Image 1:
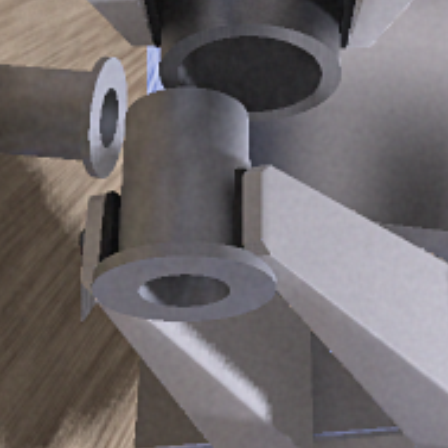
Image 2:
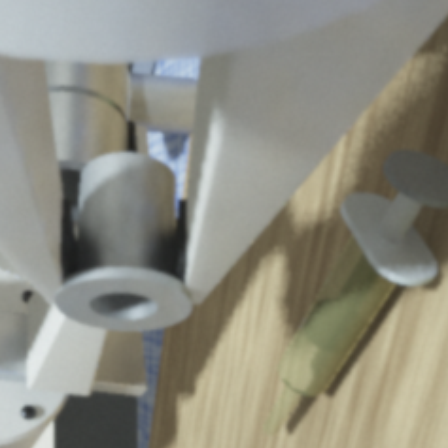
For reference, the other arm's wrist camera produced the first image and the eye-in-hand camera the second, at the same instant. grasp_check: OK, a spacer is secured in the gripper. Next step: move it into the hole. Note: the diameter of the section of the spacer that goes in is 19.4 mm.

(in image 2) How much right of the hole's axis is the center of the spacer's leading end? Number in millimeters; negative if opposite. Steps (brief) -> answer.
Leading end at (128, 180), hole at (63, 195)
Gap along the axis ≈ 0.7 mm
Pushed straight in, it lands at (128, 177)
Its miss has a component of 64.6 px right
Scale that way ≈ 4.81 px/mm
Offset = 64.6 / 4.81 = 13.4 mm
So: 13.4

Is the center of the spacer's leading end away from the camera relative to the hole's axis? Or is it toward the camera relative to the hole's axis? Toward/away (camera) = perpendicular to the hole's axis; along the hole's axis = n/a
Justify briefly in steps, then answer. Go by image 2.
Image 2: leading end at (128, 180), hole at (63, 195)
Image 1: leading end at (187, 119), hole at (250, 76)
Let g be the gap along the axis, d the offset away from image 2's camera, and s the offset to the right in image 2
s ≈ 13.4 mm
In image 2 it looks -3.9 mm out along the axis: 0.86 g + 0.51 d - 0.02 s = -3.9
In image 1 it looks 6.9 mm out along the axis: 0.85 g - 0.5 d + 0.17 s = 6.9
Solving: g = 0.6 mm, d = -8.2 mm
So: toward
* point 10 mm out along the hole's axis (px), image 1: (249, 136)
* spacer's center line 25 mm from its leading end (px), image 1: (185, 270)
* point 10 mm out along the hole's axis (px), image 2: (62, 237)
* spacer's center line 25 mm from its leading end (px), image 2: (123, 291)
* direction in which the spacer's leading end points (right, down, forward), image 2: [0.03, -0.93, 0.36]
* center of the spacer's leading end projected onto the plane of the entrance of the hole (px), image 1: (187, 115)
